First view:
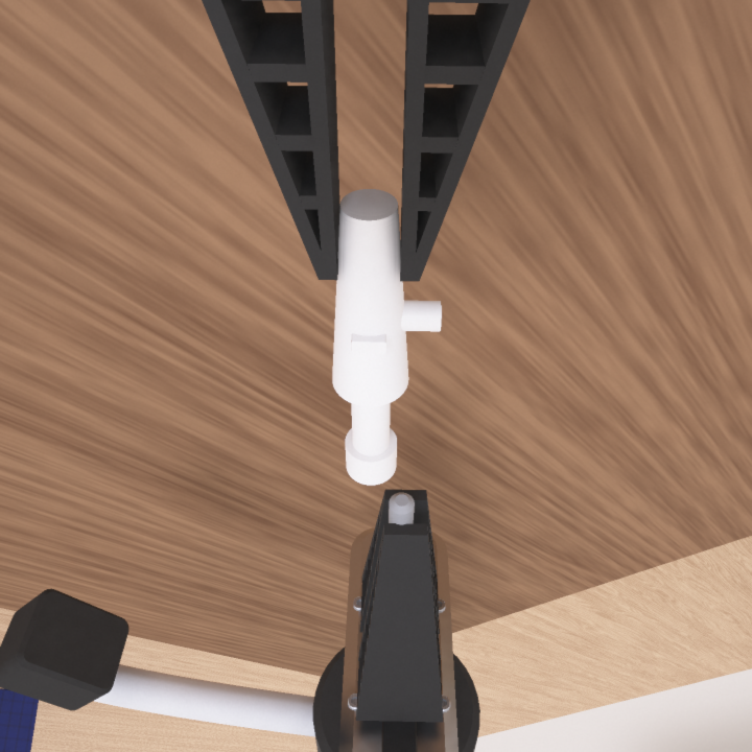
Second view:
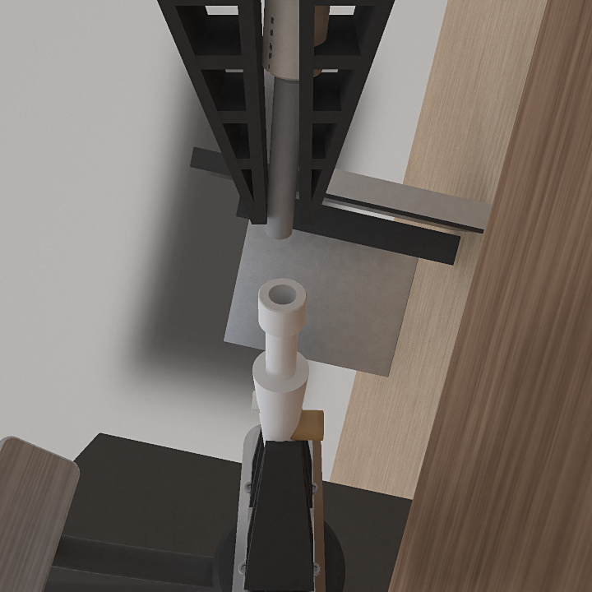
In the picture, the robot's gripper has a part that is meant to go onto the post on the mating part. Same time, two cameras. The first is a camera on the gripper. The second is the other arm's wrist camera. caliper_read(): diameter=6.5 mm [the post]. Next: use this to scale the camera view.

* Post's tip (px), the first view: [401, 500]
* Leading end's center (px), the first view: [371, 465]
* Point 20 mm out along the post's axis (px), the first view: [404, 454]
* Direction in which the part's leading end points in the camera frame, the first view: [0.00, 0.70, 0.71]
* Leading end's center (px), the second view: [282, 294]
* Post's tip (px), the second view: [278, 235]
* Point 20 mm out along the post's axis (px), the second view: [273, 293]
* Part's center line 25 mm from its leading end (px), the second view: [281, 357]
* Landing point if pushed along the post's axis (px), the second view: [286, 257]
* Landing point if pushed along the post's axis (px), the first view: [371, 492]
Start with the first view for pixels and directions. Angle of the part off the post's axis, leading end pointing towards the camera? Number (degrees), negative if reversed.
3.1
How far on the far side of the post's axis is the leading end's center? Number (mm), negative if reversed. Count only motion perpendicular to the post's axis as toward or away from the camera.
2.1
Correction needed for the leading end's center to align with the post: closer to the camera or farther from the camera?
Closer
